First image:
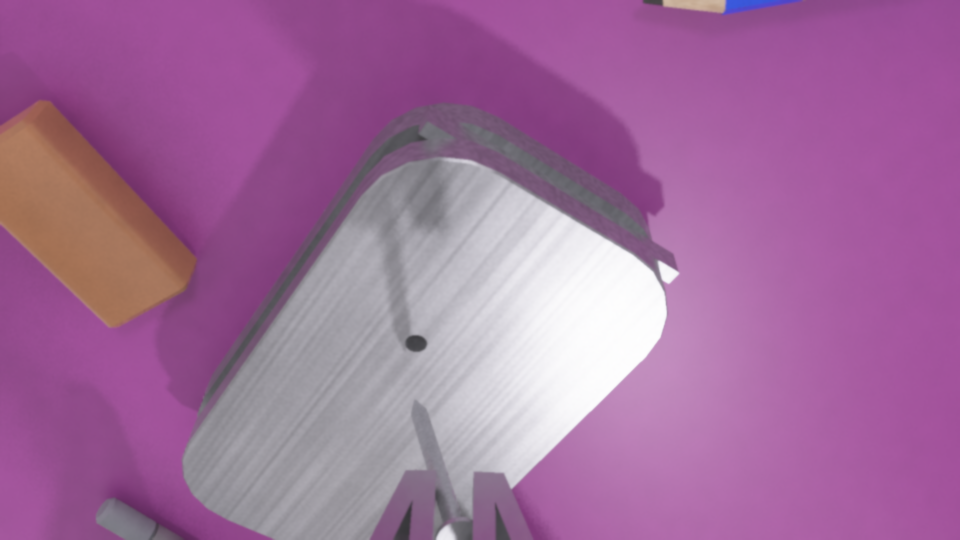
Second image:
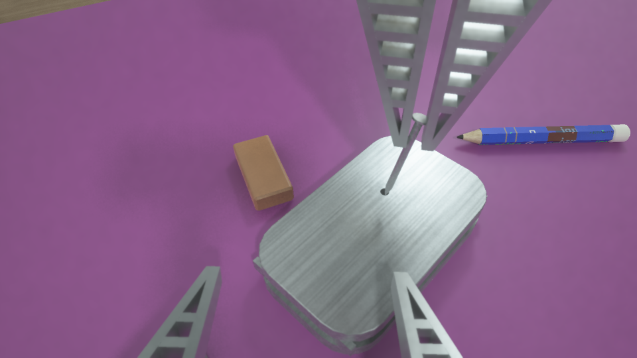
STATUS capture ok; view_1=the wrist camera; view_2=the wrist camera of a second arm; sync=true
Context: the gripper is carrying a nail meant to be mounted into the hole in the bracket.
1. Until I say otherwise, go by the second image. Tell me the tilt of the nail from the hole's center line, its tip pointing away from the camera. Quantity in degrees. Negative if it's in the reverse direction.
-12
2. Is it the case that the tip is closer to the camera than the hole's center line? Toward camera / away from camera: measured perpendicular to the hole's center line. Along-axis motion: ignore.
Yes
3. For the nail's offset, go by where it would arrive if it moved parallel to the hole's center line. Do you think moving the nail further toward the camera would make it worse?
Yes
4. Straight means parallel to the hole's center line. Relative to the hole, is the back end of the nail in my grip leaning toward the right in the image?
Yes
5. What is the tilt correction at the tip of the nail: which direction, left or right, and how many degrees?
Right, 12°
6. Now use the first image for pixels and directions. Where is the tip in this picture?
[415, 400]
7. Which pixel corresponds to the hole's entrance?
[416, 343]
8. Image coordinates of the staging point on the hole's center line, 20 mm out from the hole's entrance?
[409, 414]
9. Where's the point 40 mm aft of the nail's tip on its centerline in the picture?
[455, 529]
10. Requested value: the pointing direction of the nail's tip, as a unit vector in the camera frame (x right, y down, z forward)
[-0.22, -0.39, 0.90]
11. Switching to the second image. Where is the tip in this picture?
[385, 194]
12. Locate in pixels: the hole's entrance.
[384, 191]
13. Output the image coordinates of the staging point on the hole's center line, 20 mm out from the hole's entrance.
[389, 163]
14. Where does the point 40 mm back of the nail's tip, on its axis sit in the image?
[418, 123]
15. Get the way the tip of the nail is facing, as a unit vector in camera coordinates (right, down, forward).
[-0.24, 0.74, 0.63]
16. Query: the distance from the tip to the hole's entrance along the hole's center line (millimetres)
7.6 mm
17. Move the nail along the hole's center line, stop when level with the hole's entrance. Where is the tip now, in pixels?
[383, 204]
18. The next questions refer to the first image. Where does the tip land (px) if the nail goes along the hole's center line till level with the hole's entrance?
[417, 374]
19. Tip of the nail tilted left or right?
Left
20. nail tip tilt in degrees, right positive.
-12
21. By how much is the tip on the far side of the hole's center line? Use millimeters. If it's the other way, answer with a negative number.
+8.0
